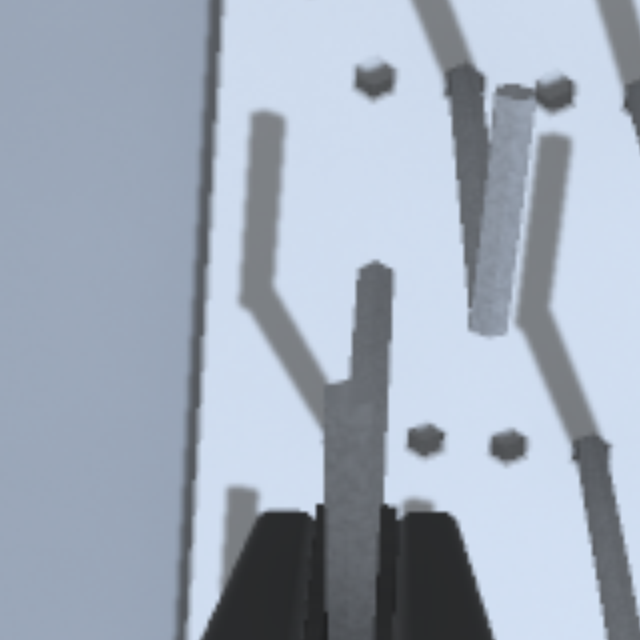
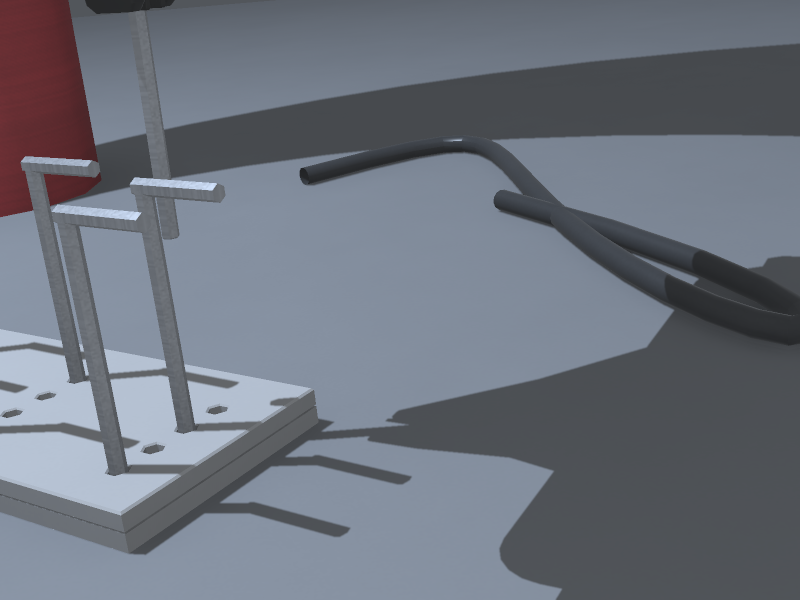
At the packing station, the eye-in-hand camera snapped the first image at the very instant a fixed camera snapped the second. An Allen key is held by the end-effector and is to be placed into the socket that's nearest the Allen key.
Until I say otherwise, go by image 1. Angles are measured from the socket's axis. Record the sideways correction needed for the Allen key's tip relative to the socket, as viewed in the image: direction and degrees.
Left, 2°
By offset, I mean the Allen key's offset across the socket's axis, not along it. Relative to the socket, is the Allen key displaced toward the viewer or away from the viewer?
Away from the viewer
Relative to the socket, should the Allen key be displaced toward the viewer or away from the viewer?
Toward the viewer
